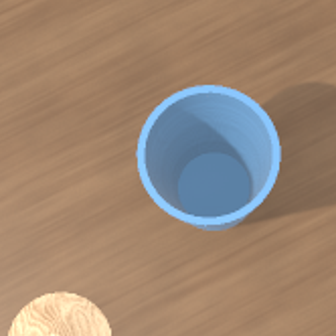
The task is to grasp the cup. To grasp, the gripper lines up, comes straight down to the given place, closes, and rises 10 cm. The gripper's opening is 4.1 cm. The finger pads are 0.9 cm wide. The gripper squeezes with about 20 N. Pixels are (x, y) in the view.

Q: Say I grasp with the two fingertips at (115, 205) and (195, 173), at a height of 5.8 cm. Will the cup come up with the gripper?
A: Yes
